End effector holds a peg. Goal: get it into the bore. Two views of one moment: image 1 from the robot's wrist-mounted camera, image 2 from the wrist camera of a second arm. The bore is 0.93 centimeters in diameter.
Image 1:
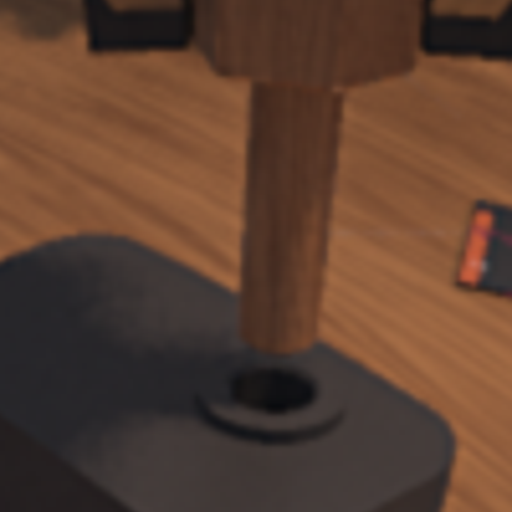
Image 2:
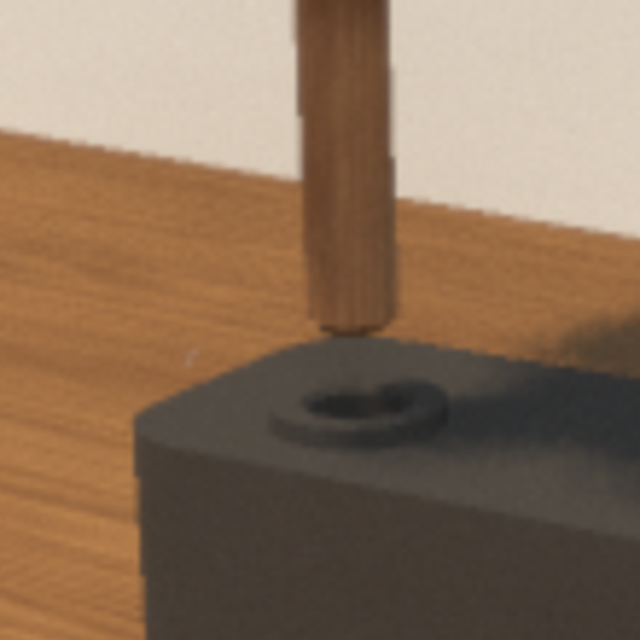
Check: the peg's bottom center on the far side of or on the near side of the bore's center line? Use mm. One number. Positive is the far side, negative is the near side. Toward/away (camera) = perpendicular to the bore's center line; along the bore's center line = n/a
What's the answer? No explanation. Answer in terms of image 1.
-0.7
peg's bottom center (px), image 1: [277, 340]
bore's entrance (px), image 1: [272, 386]
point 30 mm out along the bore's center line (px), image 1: [293, 140]
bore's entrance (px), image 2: [357, 400]
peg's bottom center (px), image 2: [353, 329]
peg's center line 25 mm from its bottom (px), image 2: [343, 57]
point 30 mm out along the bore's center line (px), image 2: [346, 78]
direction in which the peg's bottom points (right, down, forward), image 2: [0.02, 0.97, 0.25]
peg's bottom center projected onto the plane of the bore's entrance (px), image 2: [355, 398]
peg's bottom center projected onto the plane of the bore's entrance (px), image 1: [272, 390]
